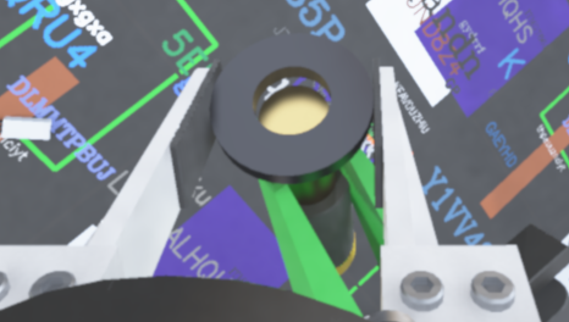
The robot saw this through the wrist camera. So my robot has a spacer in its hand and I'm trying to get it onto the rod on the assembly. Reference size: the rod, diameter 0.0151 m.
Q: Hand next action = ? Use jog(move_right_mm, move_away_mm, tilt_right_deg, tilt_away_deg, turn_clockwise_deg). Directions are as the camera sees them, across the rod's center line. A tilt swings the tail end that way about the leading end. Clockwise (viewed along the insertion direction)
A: jog(-0.2, 0.0, 0, 0, 0)

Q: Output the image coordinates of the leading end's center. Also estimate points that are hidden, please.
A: (294, 109)

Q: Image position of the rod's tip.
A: (294, 115)

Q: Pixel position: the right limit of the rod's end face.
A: (329, 108)

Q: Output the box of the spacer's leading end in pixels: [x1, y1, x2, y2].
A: [214, 44, 373, 184]

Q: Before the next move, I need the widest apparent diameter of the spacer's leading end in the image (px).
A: 160

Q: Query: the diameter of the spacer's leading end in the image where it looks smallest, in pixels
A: 138

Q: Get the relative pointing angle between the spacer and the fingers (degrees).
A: 59

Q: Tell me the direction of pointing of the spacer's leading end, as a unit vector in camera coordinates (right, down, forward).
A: [0.03, 0.57, 0.82]

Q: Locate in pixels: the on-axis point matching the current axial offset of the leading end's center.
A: (293, 109)

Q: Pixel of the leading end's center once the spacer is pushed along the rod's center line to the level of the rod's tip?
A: (295, 115)

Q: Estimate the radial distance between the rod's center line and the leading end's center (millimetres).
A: 0.2
